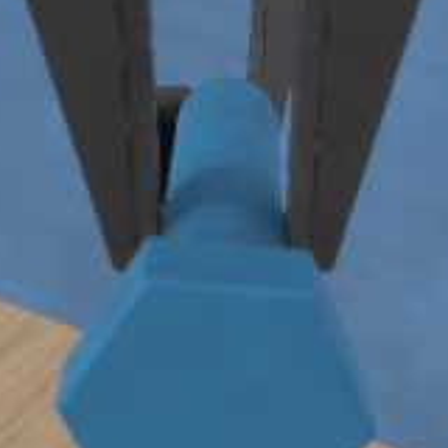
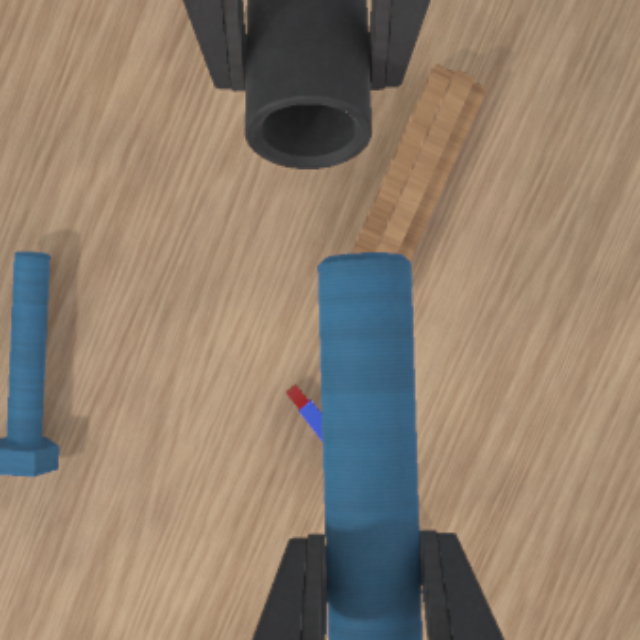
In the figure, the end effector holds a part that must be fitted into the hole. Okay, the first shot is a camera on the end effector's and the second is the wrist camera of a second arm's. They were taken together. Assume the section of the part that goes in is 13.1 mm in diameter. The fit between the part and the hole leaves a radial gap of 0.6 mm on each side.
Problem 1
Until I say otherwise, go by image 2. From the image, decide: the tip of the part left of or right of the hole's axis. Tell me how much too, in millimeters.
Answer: right, 8 mm

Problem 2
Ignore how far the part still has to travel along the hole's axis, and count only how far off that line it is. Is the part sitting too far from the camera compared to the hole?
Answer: No

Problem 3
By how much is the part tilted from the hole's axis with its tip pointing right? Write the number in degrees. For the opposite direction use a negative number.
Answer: -0.4

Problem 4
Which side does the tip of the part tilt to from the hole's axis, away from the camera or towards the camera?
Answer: towards

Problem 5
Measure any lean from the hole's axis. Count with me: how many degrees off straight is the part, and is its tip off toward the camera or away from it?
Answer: 19.8 degrees, toward the camera.
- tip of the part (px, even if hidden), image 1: [227, 127]
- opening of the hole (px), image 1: [175, 156]
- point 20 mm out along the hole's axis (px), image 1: [168, 147]
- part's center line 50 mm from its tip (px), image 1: [221, 273]
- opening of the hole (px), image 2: [308, 136]
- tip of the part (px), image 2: [364, 257]
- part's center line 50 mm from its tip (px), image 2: [374, 617]
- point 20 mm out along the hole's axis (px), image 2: [309, 256]
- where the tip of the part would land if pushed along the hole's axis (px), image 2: [359, 125]
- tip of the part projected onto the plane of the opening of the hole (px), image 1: [229, 139]

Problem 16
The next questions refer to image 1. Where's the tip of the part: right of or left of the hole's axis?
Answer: right

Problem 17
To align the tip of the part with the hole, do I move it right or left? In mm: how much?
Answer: left, 8 mm
